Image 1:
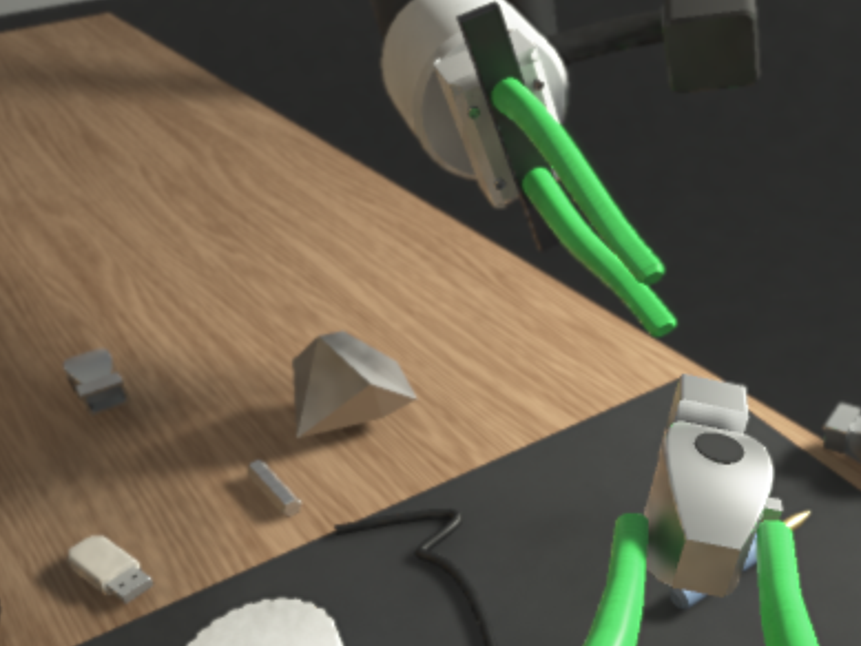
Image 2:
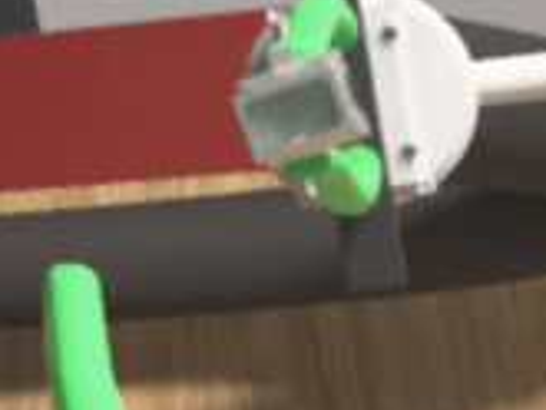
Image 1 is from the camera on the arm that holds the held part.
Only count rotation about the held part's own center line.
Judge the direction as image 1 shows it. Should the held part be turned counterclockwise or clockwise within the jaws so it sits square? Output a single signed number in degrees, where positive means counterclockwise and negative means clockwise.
10.8
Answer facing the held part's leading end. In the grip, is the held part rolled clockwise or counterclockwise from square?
Counterclockwise
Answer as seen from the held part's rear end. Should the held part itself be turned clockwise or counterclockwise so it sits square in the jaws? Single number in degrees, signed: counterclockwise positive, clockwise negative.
10.8
